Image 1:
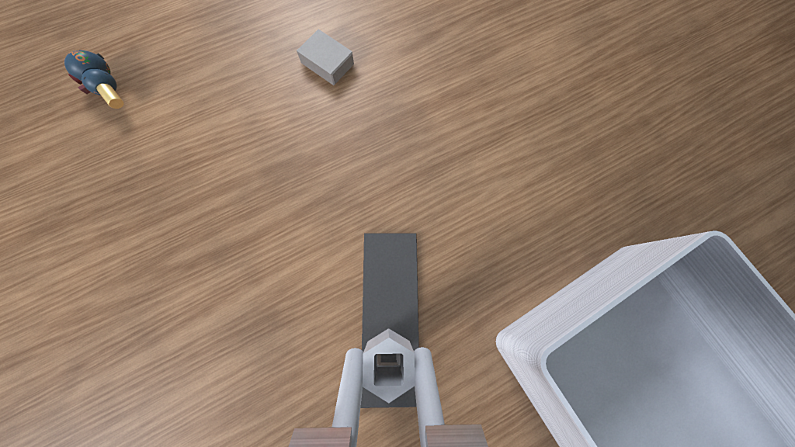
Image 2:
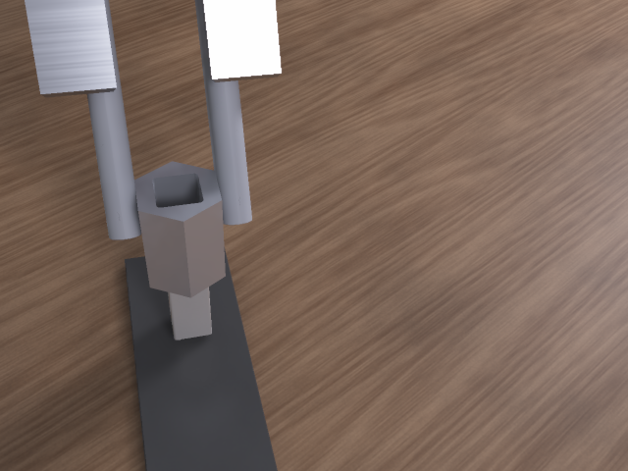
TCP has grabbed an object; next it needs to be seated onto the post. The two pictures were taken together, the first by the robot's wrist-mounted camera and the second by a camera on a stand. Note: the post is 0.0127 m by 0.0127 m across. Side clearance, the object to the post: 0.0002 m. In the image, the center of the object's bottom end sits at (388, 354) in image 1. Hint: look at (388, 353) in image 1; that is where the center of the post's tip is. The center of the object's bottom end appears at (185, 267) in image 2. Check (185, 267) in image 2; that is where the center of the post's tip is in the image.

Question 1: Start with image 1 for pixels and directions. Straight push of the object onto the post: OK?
Yes. It's lined up and straight, so guide it straight on.
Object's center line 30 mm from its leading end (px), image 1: (388, 368)
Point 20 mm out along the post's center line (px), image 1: (388, 362)
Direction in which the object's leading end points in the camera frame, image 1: [-0.03, 0.23, 0.97]
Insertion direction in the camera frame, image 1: [-0.03, 0.23, 0.97]
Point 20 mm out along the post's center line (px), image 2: (180, 220)
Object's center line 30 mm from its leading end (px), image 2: (178, 194)
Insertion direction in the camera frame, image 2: [-0.05, 0.72, 0.69]
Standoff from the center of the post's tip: 0 mm
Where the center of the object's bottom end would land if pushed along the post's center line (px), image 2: (185, 267)
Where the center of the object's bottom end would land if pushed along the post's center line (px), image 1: (388, 353)
